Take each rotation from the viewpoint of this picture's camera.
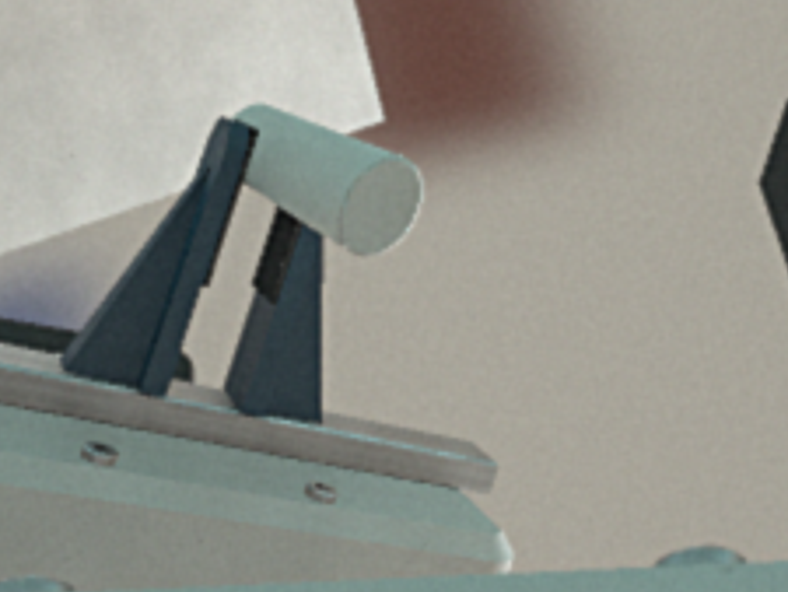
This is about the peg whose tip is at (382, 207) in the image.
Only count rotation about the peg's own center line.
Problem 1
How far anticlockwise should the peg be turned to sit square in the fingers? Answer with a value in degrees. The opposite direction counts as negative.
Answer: 14.5
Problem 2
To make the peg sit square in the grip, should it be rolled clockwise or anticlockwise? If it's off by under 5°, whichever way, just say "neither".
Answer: anticlockwise
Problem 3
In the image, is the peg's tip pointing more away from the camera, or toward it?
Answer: toward
